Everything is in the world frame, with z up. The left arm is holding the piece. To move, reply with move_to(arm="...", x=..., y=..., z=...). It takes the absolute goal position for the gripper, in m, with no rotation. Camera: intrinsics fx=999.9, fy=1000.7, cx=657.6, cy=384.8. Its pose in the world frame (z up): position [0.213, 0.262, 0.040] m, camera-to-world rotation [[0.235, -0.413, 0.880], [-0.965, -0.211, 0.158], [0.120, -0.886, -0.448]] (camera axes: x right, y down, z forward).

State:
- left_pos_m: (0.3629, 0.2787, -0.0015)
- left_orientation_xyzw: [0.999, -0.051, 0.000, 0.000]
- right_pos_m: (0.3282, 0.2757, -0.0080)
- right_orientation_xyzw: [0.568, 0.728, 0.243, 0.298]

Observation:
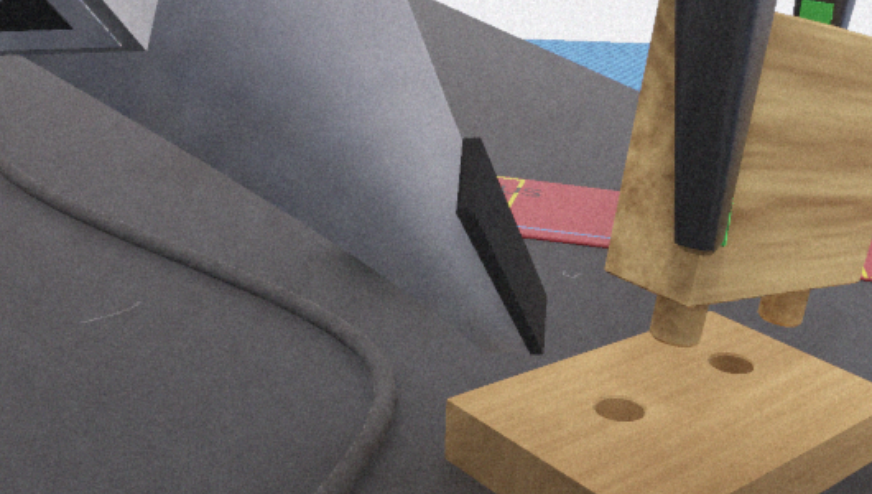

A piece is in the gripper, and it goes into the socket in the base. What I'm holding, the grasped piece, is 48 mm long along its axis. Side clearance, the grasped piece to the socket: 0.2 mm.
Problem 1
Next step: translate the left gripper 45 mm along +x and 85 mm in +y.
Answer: move_to(arm="left", x=0.4079, y=0.3637, z=-0.0015)
